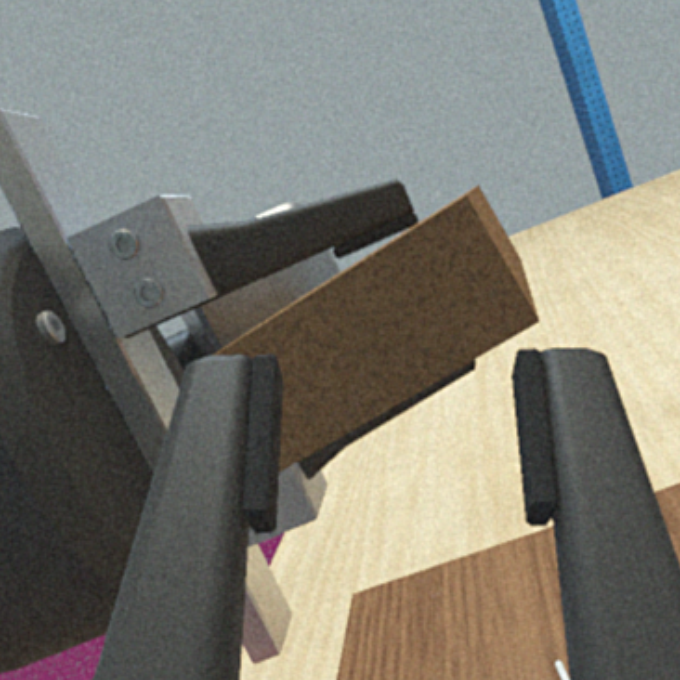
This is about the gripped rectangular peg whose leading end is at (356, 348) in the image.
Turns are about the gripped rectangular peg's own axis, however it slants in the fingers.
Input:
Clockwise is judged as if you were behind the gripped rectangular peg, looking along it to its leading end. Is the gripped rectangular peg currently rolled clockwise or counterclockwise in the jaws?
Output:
Clockwise
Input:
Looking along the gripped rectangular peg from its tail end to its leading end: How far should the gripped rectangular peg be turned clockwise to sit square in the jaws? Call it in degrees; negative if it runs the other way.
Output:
-9
